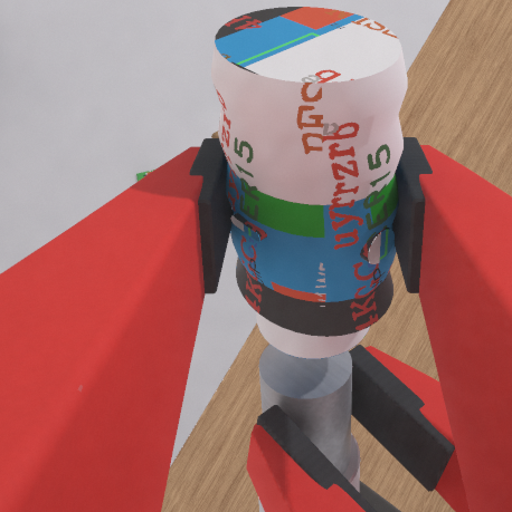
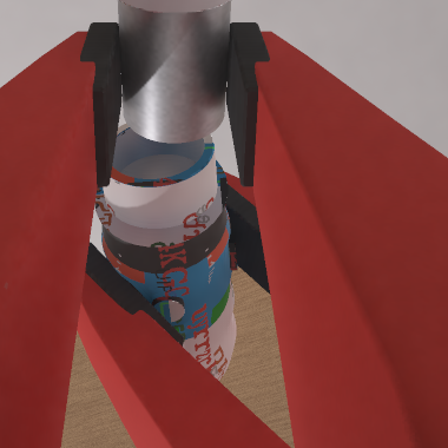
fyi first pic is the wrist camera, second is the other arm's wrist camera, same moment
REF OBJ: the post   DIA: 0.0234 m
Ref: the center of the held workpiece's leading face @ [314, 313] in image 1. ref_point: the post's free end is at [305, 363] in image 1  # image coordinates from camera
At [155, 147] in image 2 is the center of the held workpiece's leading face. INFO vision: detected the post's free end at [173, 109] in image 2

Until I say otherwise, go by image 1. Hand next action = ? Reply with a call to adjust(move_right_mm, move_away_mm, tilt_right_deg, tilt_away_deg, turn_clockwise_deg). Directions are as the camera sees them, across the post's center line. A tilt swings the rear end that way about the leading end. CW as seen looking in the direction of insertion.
adjust(-2.3, -3.8, 1, 7, 0)
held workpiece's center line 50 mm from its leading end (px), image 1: [308, 142]
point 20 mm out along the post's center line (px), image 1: [304, 300]
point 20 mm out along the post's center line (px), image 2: [173, 173]
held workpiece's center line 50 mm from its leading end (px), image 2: [173, 291]
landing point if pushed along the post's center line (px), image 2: [155, 106]
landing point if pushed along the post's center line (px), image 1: [314, 352]
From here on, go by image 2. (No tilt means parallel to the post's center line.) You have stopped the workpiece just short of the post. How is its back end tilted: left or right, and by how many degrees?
Right, 5°
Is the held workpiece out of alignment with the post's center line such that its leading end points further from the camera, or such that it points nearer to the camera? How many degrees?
further, 4°
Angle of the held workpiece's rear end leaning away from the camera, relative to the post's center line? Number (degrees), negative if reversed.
-4
